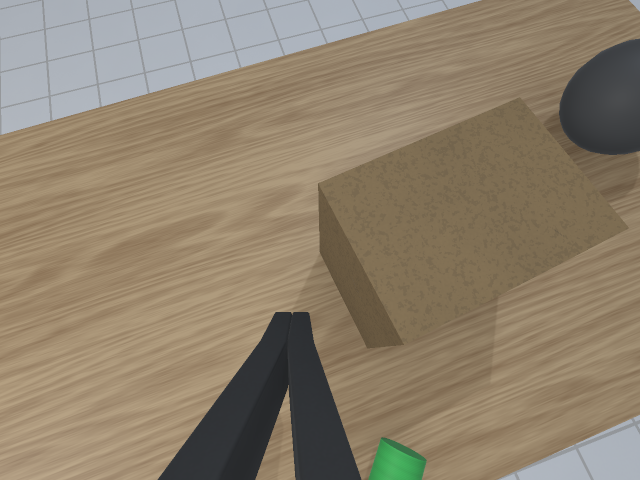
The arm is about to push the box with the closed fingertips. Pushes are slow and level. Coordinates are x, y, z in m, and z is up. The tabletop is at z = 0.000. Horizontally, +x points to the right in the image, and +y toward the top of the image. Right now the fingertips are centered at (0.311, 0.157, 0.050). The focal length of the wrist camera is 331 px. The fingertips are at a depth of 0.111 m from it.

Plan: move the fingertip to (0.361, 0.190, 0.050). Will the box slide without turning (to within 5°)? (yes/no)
yes

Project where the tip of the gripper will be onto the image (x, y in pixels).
(430, 240)
